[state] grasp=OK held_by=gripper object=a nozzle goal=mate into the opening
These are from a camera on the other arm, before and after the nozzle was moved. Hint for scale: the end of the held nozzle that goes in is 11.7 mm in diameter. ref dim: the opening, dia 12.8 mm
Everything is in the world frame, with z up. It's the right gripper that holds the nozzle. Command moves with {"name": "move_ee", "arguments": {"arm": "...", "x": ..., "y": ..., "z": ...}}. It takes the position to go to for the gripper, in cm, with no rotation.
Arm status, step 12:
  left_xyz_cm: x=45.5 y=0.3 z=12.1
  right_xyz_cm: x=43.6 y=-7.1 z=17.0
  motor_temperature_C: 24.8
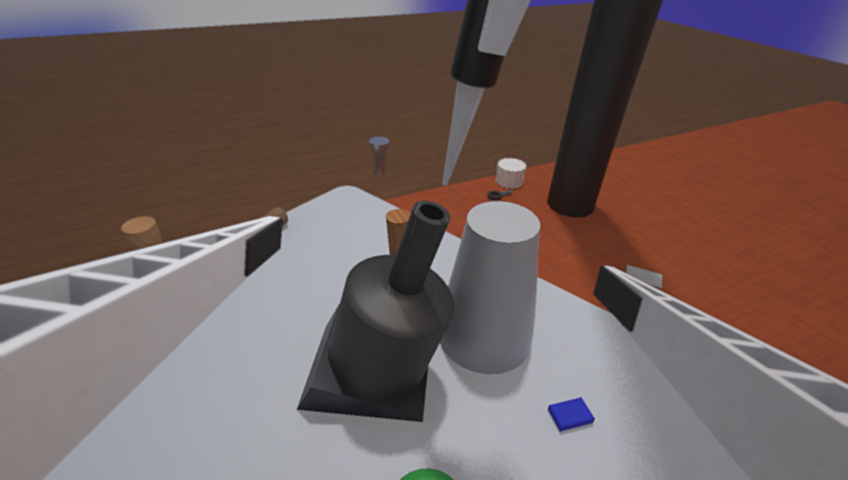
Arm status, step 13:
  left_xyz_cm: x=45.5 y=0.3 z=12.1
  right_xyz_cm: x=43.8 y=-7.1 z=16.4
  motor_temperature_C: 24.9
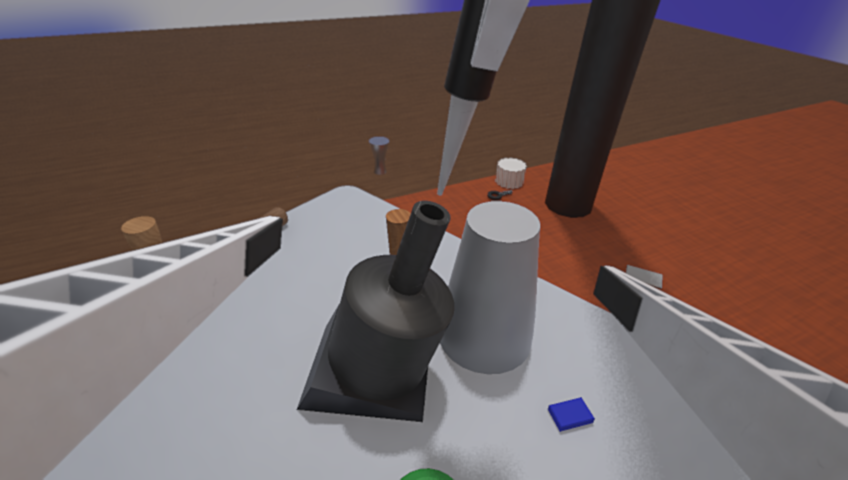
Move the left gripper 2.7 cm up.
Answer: {"name": "move_ee", "arguments": {"arm": "left", "x": 45.5, "y": 0.3, "z": 14.8}}

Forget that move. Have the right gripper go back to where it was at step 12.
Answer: {"name": "move_ee", "arguments": {"arm": "right", "x": 43.6, "y": -7.1, "z": 17.0}}
